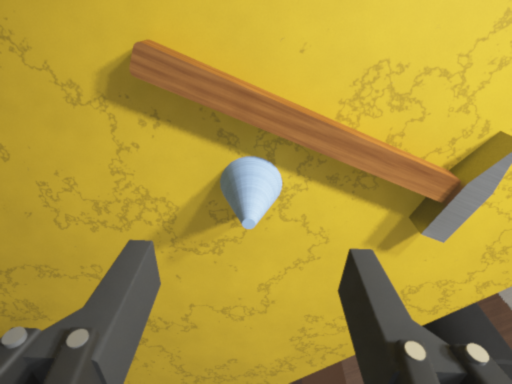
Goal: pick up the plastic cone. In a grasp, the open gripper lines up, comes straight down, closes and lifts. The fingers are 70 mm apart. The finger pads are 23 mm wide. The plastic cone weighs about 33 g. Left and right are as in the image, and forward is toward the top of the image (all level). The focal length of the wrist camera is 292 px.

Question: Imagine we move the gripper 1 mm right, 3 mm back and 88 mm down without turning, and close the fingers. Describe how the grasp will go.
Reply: The fingers miss it, and close on air.

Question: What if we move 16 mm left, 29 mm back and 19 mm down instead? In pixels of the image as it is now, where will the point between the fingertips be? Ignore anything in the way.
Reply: (219, 280)

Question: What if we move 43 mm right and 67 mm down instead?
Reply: (328, 180)

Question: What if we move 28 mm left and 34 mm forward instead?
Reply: (161, 190)
